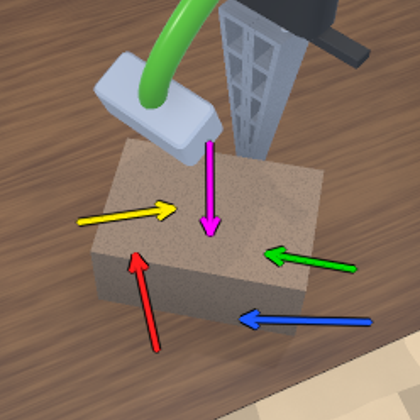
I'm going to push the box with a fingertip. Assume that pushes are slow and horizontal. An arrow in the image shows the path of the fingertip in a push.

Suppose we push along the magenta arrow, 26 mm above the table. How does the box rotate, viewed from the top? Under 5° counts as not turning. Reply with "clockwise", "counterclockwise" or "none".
none

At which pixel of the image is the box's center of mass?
[209, 235]

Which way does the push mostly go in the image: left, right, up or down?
down

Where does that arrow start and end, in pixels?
From [209, 143] to [210, 233]
